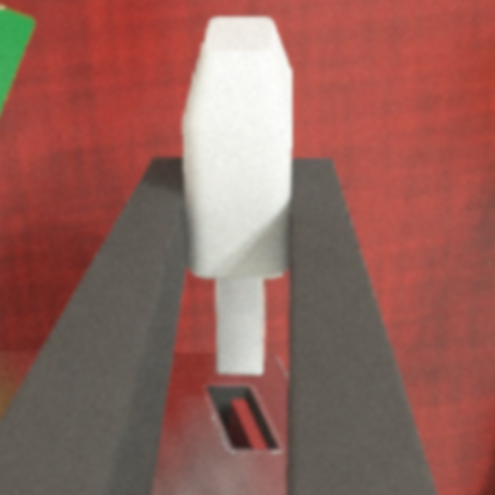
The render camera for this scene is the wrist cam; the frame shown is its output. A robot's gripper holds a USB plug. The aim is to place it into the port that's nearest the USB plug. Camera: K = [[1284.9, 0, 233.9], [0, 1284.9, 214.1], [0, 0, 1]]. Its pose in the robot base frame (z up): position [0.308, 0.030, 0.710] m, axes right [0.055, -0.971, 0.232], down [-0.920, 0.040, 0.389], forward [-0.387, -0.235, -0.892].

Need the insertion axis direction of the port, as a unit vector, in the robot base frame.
[-1.00, 0.08, 0.00]
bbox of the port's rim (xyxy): [205, 386, 280, 450]

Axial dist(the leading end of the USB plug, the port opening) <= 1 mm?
no
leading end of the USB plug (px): (242, 344)

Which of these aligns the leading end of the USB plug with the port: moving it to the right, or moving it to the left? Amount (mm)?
1.1 mm right

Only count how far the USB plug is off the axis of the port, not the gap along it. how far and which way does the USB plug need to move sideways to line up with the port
1.1 mm right

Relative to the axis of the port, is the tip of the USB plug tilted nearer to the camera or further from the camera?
further

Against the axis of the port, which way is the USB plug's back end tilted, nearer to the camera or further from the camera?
nearer

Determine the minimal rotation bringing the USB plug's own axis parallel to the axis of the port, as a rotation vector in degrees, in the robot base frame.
[0, 0, -9]
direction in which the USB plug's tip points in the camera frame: [0.01, 0.91, 0.40]

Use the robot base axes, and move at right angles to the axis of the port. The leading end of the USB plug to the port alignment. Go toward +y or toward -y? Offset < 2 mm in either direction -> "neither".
neither
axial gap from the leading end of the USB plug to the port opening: 6.4 mm
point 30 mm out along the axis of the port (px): (285, 141)

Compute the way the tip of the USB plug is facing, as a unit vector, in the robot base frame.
[-1.00, -0.07, 0.00]

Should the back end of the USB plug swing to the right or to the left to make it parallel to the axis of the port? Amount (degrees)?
8 degrees right

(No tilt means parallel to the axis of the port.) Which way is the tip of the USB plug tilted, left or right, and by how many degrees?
Right, 8 degrees
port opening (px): (241, 416)
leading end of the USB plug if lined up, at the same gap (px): (250, 361)

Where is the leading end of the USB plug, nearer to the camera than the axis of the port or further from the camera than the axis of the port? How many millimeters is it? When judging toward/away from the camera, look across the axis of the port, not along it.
3.3 mm further

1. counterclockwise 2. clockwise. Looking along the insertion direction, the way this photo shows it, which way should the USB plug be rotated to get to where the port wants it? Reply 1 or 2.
1

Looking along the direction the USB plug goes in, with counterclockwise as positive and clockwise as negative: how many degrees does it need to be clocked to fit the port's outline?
16°
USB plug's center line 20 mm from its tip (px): (240, 164)
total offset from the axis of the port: 3.5 mm
